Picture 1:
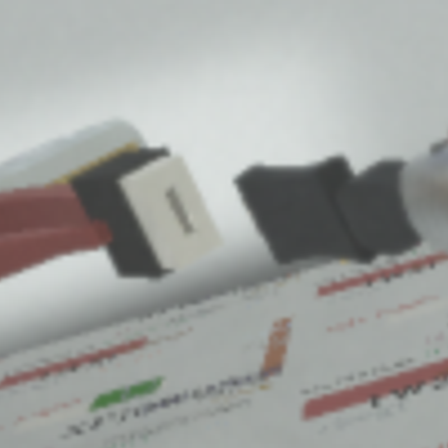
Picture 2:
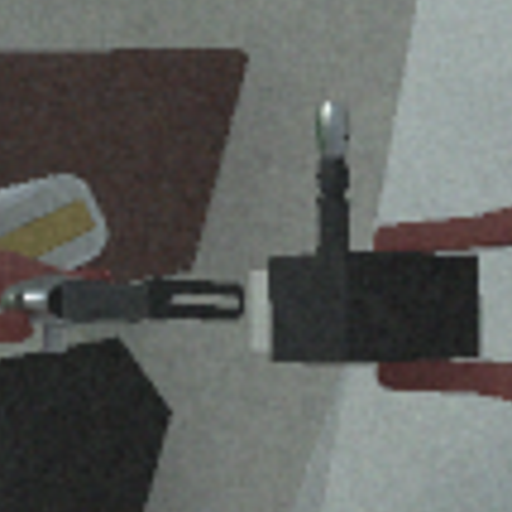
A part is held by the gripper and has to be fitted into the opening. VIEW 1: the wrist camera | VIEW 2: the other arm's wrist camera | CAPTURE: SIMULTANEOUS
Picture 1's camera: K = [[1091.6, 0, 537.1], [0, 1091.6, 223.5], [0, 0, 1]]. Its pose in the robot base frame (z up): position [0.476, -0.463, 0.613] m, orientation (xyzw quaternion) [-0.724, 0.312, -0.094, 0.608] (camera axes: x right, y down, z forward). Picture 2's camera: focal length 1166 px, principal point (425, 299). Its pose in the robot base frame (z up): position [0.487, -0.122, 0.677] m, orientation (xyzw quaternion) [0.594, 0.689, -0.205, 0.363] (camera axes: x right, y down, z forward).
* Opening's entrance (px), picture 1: (181, 212)
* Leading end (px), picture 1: (252, 216)
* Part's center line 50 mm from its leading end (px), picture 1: (441, 204)
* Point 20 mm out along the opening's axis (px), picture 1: (238, 211)
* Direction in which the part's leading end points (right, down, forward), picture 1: [-0.72, 0.03, 0.69]
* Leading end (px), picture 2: (215, 299)
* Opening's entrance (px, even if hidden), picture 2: (309, 308)
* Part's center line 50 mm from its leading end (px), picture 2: (75, 302)
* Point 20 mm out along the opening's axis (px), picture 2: (236, 310)
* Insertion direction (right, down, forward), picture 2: [0.65, -0.02, -0.76]
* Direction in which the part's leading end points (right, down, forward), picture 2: [0.67, -0.01, -0.74]
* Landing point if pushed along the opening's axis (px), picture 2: (310, 296)
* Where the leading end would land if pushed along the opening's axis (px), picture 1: (174, 217)
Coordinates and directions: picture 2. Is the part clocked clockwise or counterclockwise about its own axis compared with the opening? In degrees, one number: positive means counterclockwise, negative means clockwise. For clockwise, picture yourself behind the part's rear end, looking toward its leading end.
3
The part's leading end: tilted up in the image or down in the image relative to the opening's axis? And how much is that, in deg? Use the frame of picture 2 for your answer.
Down, 1°
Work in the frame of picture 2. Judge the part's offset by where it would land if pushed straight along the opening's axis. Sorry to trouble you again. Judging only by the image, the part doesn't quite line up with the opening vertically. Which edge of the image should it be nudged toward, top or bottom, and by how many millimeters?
Bottom, 1.8 mm
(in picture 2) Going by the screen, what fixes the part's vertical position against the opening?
Bring it lower
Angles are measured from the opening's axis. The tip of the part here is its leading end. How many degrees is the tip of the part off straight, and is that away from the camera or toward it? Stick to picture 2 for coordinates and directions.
2°, away from the camera
